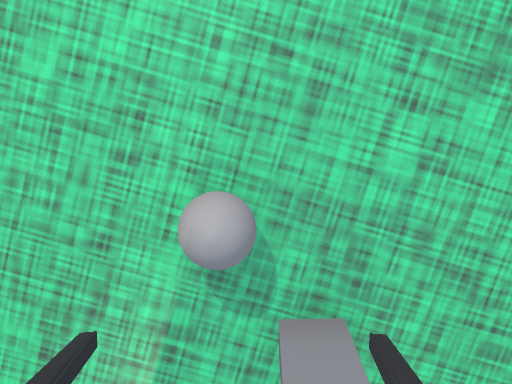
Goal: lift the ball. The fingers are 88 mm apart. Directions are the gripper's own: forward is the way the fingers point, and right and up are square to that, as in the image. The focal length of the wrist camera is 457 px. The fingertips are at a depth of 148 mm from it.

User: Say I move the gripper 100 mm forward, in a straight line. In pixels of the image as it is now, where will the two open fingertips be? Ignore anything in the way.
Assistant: (164, 249) and (327, 249)

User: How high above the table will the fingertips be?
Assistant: 42 mm

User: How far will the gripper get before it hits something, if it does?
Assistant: All the way

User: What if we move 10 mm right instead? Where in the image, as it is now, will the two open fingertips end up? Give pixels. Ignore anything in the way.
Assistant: (129, 338) and (401, 340)

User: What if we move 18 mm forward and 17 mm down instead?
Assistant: (117, 357) and (356, 359)
